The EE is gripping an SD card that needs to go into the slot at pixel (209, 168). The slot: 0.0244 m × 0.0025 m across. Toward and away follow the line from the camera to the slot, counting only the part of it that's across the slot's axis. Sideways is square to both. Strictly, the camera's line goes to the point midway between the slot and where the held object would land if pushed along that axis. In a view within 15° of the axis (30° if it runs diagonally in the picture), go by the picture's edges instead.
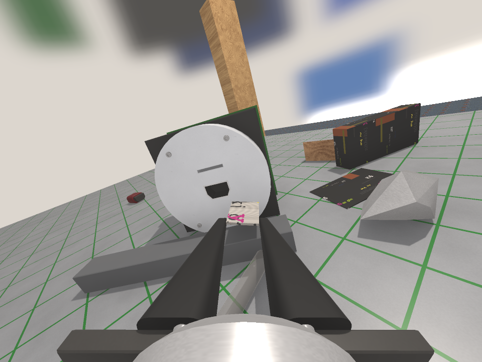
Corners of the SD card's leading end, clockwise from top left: (231, 201), (258, 202), (258, 204), (232, 203)
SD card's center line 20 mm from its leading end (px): (243, 214)
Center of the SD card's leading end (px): (245, 202)

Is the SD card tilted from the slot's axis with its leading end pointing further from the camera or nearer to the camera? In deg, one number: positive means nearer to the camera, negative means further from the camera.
0.0
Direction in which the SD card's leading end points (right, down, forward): [0.09, -0.37, 0.92]

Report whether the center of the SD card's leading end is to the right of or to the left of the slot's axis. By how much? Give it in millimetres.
Right, 41 mm

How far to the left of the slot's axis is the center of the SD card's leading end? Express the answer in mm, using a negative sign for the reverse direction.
-41

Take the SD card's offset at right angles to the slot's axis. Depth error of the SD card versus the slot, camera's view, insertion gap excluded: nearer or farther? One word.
farther

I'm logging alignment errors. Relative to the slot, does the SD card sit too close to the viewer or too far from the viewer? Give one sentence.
It sits too far from the viewer.
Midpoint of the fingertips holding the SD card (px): (242, 220)
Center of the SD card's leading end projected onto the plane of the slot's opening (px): (246, 197)

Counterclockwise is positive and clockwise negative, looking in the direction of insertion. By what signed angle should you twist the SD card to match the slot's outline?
+15.4°

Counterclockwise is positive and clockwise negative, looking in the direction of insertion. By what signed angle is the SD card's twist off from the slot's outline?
-15.4°
